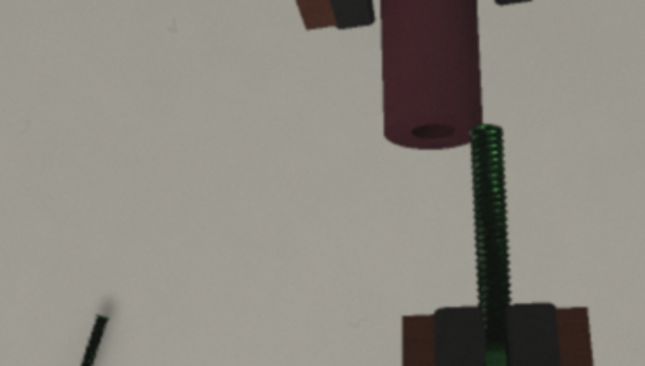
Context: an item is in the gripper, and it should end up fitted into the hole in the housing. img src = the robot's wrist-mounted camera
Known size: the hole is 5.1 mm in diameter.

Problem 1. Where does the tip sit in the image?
(486, 129)

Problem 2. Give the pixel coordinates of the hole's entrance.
(433, 132)

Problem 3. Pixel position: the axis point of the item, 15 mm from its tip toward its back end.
(492, 256)

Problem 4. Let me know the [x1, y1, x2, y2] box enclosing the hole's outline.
[411, 124, 455, 140]

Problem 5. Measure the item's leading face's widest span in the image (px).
34

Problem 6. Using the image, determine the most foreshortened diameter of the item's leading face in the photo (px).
12

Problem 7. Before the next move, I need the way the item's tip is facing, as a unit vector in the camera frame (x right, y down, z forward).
[-0.05, -0.97, 0.25]

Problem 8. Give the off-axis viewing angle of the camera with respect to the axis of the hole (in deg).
69

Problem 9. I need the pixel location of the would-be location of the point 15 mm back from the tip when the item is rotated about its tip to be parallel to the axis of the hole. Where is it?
(492, 256)

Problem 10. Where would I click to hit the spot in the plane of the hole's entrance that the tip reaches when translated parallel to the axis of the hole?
(485, 119)

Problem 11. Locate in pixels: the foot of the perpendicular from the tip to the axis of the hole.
(434, 142)

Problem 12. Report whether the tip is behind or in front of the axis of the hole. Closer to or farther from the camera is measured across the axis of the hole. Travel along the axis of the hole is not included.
in front

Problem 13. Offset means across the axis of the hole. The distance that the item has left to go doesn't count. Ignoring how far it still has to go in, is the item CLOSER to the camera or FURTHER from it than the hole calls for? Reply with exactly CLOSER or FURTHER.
CLOSER
